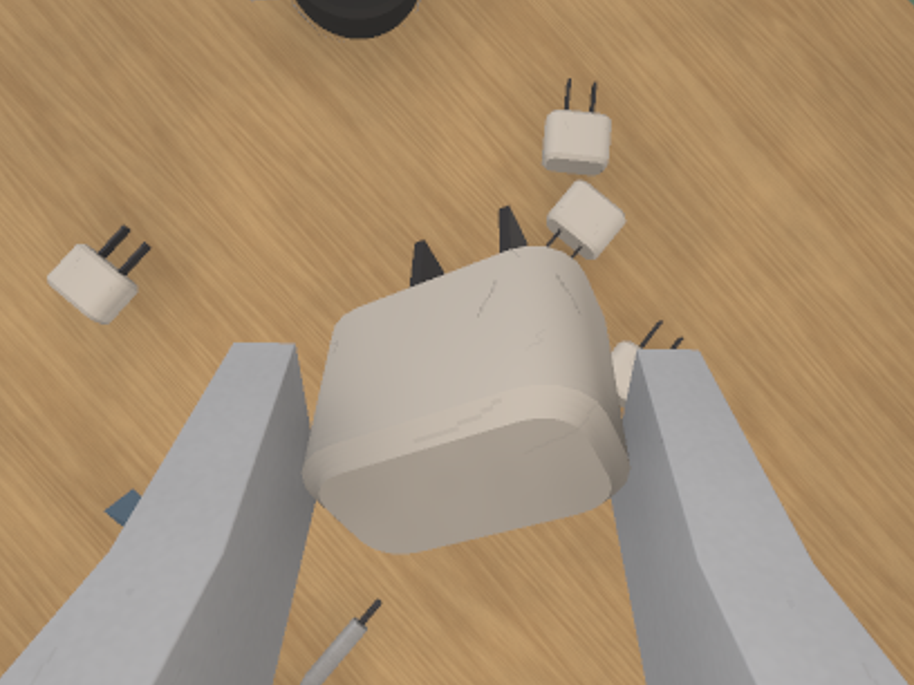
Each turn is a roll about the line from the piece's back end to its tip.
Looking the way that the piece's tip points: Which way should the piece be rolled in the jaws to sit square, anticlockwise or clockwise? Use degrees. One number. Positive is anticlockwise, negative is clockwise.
-26.1

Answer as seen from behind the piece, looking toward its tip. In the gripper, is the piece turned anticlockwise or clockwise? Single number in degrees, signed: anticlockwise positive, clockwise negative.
26.1
